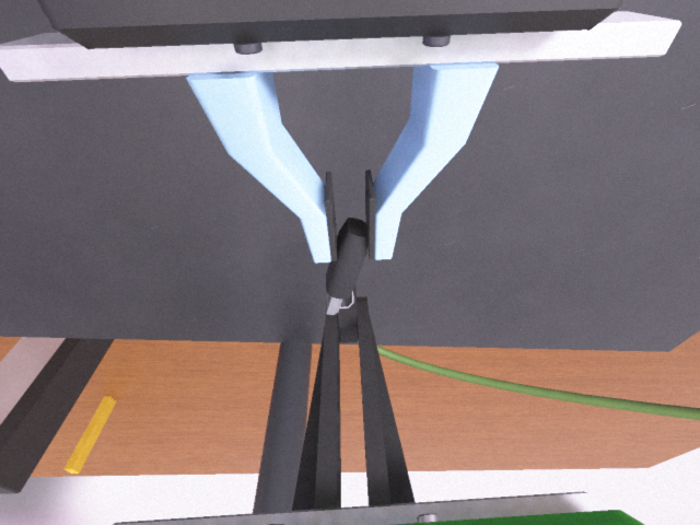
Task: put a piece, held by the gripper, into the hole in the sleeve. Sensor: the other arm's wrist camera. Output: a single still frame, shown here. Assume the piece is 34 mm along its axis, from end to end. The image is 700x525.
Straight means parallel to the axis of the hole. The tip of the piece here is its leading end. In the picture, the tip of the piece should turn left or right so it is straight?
right
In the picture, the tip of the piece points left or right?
left
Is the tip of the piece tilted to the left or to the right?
The tip is tilted to the left.
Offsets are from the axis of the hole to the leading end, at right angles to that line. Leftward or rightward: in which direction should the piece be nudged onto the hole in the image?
Rightward
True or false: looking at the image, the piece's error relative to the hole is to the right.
False
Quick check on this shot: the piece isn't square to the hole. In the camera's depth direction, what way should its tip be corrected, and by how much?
Away from the camera, 8°
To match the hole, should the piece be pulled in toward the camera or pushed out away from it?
Pushed out
